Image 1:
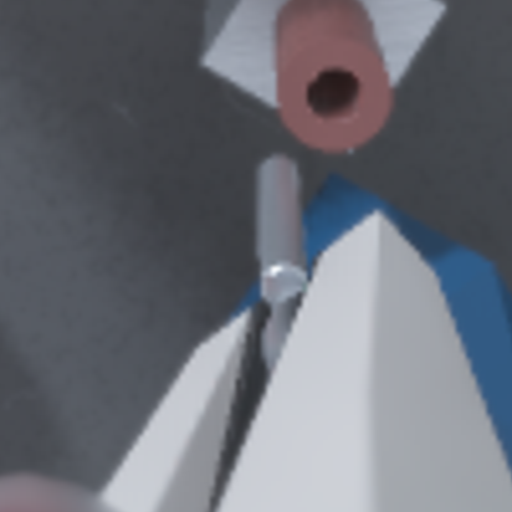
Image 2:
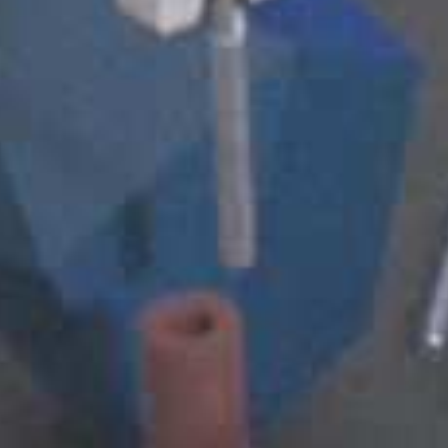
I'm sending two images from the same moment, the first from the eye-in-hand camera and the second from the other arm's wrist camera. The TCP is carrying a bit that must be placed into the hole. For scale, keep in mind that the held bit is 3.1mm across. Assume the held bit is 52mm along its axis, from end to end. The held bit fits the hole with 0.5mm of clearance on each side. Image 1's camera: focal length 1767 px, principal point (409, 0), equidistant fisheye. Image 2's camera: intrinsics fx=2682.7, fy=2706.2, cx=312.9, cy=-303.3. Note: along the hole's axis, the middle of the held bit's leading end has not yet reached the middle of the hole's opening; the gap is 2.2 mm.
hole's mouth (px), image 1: (334, 95)
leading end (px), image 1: (277, 174)
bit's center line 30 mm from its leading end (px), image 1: (287, 328)
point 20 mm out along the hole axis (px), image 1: (349, 177)
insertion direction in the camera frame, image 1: [-0.09, -0.22, 0.97]
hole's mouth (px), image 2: (190, 321)
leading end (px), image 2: (237, 260)
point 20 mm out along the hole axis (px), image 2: (179, 126)
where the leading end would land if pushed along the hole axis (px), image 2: (238, 280)
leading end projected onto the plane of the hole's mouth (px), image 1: (277, 165)
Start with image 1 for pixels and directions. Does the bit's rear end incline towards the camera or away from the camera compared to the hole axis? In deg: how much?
0°
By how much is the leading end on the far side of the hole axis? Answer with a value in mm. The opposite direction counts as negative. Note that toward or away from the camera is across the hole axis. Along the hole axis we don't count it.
5.1
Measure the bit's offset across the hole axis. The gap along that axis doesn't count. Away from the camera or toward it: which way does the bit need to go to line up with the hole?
toward
